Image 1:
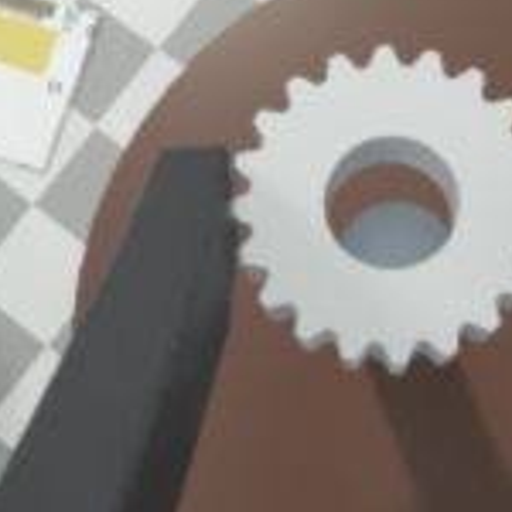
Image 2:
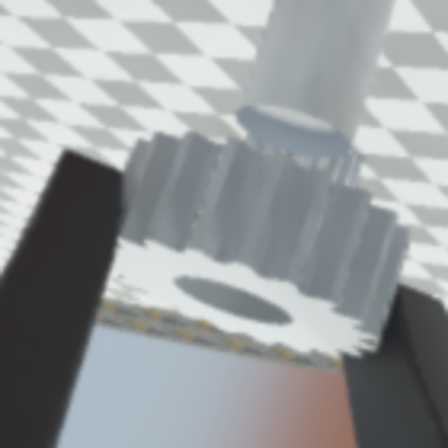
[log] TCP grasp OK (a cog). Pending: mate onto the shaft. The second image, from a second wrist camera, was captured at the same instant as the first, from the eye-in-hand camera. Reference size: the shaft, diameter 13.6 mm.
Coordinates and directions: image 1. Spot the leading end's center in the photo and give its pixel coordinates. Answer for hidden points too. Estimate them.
(389, 223)
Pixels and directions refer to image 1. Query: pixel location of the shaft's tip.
(396, 260)
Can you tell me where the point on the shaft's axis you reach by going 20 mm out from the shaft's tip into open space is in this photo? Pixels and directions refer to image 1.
(398, 231)
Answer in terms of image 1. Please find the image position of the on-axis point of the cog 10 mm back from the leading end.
(391, 206)
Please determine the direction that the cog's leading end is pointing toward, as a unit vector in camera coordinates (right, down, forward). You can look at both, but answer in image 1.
[0.04, 0.36, 0.93]
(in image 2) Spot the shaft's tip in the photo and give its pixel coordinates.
(293, 132)
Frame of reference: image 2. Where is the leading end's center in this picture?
(269, 198)
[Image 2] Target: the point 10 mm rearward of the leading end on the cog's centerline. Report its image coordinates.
(240, 281)
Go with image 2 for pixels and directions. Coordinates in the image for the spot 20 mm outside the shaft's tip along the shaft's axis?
(237, 300)
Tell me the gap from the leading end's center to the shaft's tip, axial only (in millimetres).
7.2 mm
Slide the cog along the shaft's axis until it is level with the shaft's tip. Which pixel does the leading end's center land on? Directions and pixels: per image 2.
(288, 141)
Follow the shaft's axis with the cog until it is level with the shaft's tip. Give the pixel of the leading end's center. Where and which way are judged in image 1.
(389, 234)
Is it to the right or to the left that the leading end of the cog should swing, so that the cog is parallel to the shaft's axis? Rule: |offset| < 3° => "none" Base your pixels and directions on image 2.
none
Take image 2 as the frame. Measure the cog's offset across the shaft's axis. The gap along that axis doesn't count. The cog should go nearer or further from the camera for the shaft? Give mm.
Nearer, 3.1 mm.
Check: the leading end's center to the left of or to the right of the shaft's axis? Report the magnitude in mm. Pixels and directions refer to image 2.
Left, 0.2 mm
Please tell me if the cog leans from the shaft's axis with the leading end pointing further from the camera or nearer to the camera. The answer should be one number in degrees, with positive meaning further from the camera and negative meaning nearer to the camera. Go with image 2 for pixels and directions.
0
